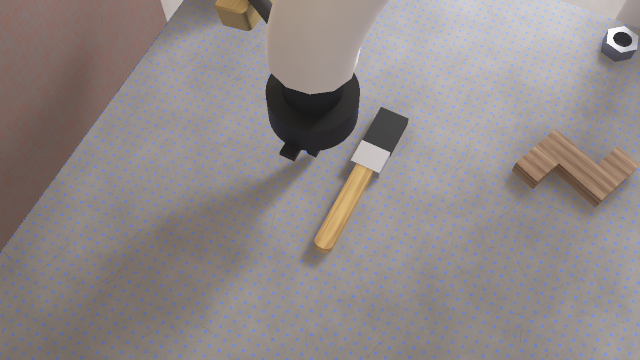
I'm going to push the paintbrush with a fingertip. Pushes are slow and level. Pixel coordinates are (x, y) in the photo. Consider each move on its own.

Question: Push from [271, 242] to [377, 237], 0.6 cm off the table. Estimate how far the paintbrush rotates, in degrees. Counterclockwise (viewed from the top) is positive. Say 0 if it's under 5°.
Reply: 33

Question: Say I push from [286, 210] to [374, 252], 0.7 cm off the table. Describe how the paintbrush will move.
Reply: It slides, and turns counterclockwise by about 30° (seen from above).

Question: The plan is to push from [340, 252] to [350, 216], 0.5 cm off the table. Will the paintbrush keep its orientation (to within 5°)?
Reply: Yes.

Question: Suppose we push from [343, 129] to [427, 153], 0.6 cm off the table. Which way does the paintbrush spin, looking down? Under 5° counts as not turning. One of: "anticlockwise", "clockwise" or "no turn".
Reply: clockwise

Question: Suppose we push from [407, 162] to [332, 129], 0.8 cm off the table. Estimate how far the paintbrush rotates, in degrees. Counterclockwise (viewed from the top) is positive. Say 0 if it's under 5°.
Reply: 42

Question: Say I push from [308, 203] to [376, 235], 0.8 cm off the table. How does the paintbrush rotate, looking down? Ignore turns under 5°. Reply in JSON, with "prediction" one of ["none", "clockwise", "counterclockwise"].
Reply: {"prediction": "counterclockwise"}

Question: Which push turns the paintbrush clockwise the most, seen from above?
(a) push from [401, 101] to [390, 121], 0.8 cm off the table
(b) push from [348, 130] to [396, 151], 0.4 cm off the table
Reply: (b)
